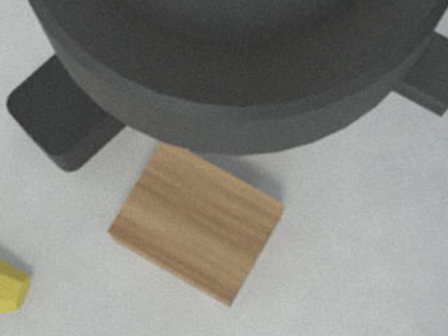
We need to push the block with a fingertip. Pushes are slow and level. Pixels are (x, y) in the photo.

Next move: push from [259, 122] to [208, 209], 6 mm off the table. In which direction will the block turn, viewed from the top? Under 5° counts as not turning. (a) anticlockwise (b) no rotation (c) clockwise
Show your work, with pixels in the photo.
In the photo, it goes mostly down.
The center of mass is at [197, 224].
The push's line passes through the center of mass.
Pushing down, through the center of mass, slides it with almost no turn.
Answer: b
